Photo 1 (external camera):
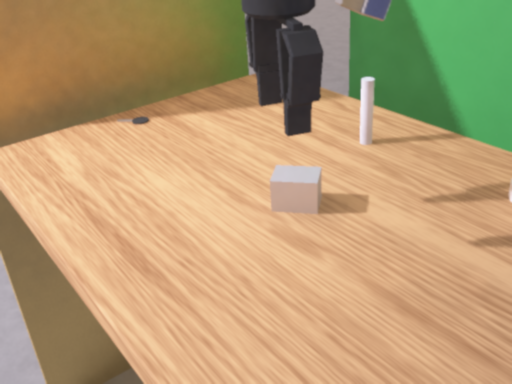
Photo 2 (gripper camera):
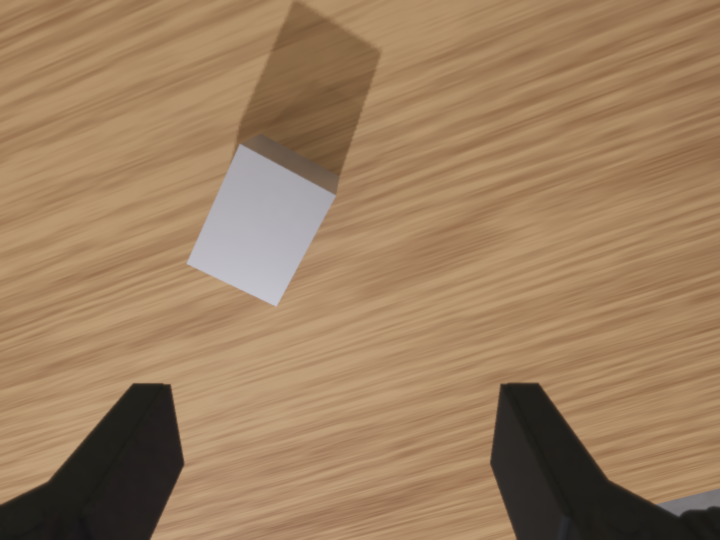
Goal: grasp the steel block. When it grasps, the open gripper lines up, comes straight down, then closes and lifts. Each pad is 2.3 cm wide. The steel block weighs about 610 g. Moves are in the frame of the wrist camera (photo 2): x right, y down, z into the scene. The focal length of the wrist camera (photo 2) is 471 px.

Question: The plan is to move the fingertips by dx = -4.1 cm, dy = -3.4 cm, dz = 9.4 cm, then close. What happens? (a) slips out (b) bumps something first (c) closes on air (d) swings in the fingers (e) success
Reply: a

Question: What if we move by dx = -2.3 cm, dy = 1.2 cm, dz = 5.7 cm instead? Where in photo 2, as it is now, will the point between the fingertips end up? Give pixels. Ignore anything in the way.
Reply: [279, 406]

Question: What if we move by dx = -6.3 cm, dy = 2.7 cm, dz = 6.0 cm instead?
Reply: [172, 444]

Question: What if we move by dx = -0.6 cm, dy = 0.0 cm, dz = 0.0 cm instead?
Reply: [312, 424]

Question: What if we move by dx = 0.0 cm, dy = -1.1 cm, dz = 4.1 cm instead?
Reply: [343, 347]

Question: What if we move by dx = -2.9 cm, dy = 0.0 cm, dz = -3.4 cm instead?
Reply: [145, 493]

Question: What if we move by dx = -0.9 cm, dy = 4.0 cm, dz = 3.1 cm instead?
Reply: [312, 524]
